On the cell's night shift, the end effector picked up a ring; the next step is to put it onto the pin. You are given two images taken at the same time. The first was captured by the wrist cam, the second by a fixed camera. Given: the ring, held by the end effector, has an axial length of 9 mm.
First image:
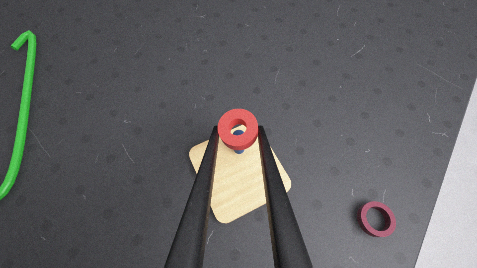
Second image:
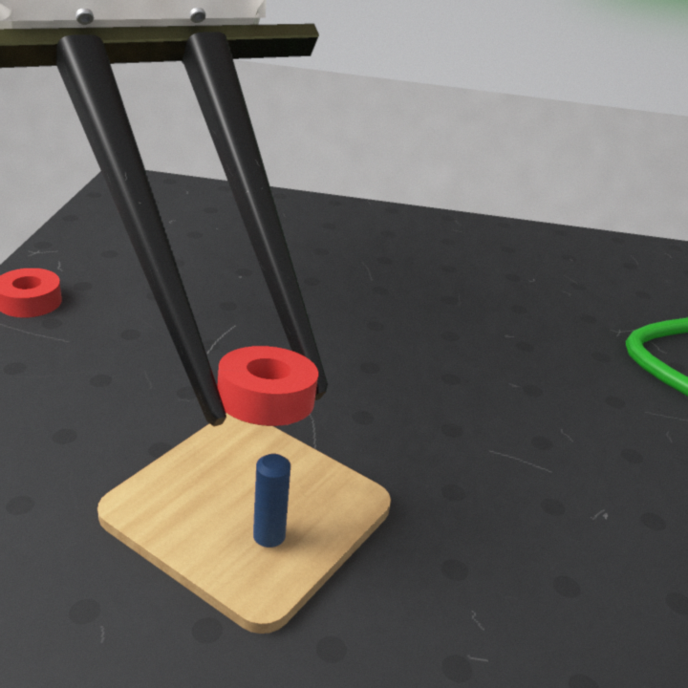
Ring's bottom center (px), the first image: (239, 132)
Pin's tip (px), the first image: (238, 134)
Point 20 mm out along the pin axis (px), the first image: (238, 121)
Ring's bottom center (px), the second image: (265, 400)
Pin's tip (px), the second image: (273, 461)
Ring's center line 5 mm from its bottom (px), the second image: (267, 383)
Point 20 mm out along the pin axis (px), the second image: (277, 401)
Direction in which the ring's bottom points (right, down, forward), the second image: [-0.13, 0.89, 0.43]
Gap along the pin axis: 16.1 mm
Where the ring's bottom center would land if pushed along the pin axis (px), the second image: (263, 447)
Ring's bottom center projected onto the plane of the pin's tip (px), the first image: (239, 142)
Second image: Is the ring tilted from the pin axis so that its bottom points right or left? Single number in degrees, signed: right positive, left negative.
-3
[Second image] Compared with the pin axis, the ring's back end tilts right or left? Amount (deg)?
Right, 3°
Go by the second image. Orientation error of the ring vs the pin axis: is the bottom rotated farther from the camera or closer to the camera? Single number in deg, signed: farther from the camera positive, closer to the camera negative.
-7
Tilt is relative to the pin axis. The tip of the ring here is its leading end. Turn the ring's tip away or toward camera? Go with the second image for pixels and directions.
away
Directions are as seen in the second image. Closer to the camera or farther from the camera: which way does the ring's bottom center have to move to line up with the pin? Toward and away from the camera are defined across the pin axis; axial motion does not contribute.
Closer
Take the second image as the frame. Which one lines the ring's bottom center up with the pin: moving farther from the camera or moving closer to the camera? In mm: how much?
Closer, 5.4 mm
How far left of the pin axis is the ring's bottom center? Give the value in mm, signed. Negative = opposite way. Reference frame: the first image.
-0.3
